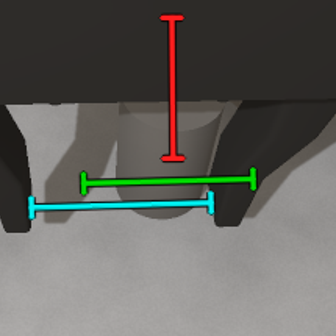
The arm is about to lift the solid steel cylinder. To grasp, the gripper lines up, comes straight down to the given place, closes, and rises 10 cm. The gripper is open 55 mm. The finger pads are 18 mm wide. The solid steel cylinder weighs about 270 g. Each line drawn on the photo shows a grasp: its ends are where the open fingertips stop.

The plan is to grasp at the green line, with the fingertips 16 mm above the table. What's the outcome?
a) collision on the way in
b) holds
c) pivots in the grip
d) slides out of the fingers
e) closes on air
b
